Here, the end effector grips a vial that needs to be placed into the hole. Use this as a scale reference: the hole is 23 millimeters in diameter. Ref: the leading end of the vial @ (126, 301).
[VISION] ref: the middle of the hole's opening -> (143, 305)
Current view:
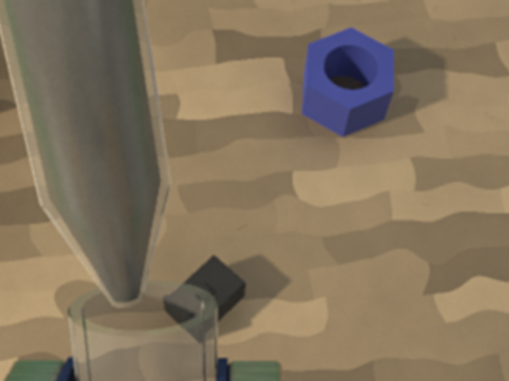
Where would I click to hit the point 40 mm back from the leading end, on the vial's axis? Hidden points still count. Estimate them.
(82, 66)
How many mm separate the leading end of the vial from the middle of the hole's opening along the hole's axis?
3 mm
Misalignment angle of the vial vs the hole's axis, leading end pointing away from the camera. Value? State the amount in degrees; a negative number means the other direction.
0
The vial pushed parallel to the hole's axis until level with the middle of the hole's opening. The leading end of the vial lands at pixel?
(128, 316)
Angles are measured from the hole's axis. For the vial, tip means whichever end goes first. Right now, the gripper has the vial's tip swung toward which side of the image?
Right
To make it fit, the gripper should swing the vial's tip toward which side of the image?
Left
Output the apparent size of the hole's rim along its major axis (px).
122 px
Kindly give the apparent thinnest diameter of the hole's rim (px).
45 px
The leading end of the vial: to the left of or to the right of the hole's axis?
Left
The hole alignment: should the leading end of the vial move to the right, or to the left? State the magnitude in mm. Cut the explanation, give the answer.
Right, 3 mm
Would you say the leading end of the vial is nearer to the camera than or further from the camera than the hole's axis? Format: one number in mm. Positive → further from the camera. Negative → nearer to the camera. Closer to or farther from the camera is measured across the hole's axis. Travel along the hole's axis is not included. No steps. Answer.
-5
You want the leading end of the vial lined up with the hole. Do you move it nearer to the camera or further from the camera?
Further
